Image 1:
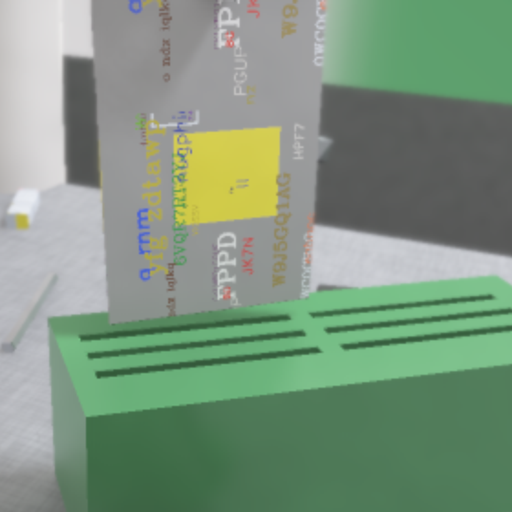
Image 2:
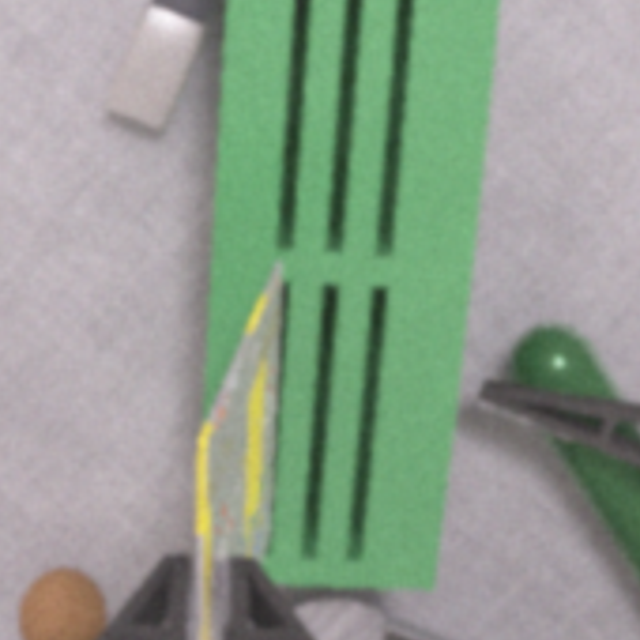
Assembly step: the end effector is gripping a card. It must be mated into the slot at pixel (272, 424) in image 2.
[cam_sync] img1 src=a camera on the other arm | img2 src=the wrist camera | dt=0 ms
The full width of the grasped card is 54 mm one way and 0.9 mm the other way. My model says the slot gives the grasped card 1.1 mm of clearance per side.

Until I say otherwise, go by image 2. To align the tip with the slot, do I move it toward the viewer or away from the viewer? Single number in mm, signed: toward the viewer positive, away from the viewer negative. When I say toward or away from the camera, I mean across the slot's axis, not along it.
-6.1

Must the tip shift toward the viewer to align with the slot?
no

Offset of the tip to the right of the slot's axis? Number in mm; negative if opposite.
+0.7

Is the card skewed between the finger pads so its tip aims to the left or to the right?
right

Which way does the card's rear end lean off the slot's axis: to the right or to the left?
left

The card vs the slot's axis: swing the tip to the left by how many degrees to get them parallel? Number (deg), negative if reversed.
+8
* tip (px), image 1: [212, 310]
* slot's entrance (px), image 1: [188, 327]
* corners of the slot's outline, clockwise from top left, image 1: [78, 335], [287, 314], [292, 319], [81, 341]
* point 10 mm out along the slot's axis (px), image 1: [190, 291]
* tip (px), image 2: [274, 400]
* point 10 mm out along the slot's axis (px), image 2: [273, 443]
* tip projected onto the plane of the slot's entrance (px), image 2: [273, 393]
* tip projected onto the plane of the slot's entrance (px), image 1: [210, 324]

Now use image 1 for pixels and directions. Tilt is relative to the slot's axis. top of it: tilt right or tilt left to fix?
right

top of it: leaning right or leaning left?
left
